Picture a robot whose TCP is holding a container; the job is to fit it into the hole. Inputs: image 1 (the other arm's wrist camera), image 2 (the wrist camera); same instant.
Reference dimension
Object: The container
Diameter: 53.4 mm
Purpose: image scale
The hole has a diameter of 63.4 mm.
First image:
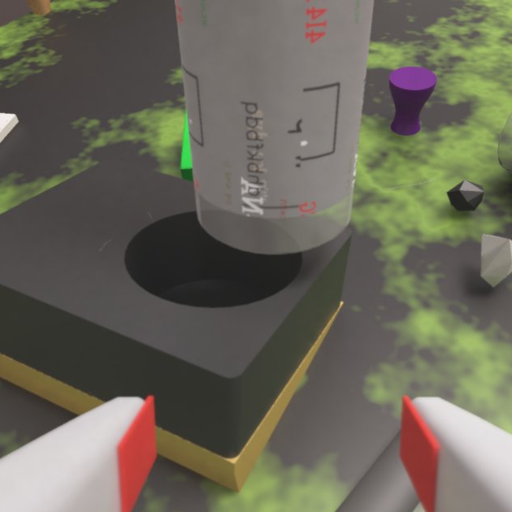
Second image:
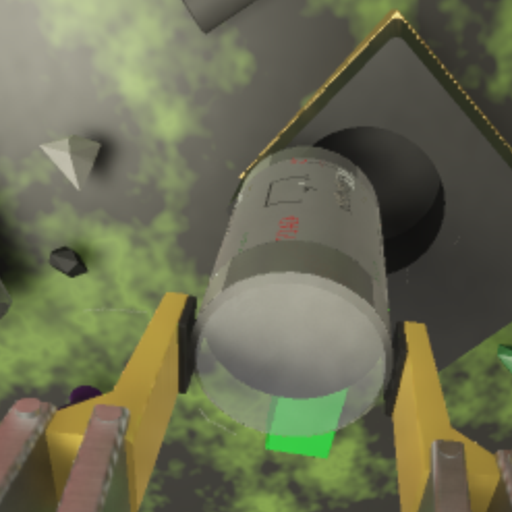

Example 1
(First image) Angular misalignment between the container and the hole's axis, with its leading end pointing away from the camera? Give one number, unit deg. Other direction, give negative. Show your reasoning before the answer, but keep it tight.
If it were straight, the container would be seen about 61° from end-on
It's seen about 59° from end-on
Its tail end leans 61 - 59 = 2° nearer to the camera, so its leading end points further from the camera
Answer: 2
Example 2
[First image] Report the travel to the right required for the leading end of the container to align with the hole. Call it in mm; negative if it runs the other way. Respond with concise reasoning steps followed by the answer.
Leading end at (274, 213), hole at (214, 252)
Gap along the axis ≈ 14.9 mm
Pushed straight in, it lands at (271, 249)
Its miss has a component of 57.0 px to the right
Scale that way ≈ 2.75 px/mm
Offset = 57.0 / 2.75 = 20.7 mm
Answer: -20.7
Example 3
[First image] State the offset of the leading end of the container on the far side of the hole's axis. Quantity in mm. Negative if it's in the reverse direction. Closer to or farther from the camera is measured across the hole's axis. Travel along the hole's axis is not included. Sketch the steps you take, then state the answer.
The first image: leading end at (274, 213), hole at (214, 252)
The second image: leading end at (309, 215), hole at (365, 207)
Let g be the gap along the axis, d the offset away from the first image's camera, and s the offset to the right in the first image
s ≈ 20.7 mm
In the first image it looks 13.7 mm out along the axis: 0.84 g + 0.54 d - 0.03 s = 13.7
In the second image it looks 5.2 mm out along the axis: 0.4 g + 0.89 d - 0.19 s = 5.2
Solving: g = 14.7 mm, d = 3.7 mm
Answer: 3.7
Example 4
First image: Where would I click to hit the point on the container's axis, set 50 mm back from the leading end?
(274, 64)
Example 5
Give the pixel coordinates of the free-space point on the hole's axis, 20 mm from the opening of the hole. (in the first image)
(214, 203)
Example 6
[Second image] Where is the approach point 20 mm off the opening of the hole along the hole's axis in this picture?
(363, 229)
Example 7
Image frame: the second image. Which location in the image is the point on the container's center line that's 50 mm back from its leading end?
(301, 279)
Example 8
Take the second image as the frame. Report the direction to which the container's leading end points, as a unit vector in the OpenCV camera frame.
[-0.02, -0.60, 0.80]
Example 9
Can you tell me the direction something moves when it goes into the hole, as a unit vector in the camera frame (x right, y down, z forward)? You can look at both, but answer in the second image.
[0.04, -0.61, 0.79]
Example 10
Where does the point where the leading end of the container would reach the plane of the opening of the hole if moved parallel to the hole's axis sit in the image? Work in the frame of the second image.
(313, 199)
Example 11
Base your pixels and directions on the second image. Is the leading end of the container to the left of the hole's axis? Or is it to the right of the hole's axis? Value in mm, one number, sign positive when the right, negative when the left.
-21.0
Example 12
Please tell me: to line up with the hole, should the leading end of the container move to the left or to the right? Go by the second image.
Right
